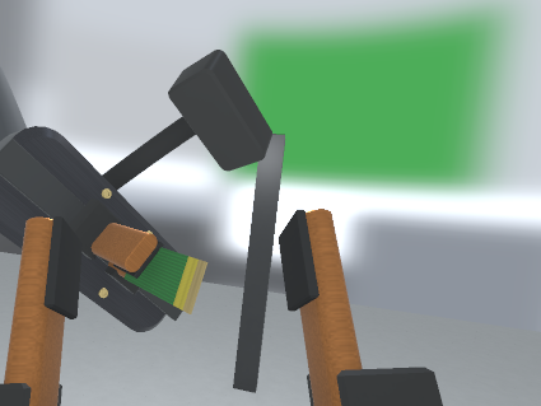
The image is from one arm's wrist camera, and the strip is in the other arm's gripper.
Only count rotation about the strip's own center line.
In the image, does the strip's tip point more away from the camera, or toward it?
Toward
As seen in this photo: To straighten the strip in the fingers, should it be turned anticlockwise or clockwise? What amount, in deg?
23 deg clockwise
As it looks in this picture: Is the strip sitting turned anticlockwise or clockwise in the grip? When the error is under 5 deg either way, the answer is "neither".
Anticlockwise
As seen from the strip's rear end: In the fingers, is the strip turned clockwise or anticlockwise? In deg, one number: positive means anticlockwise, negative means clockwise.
-23
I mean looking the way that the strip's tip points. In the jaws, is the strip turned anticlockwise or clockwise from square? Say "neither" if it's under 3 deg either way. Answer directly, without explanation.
Clockwise
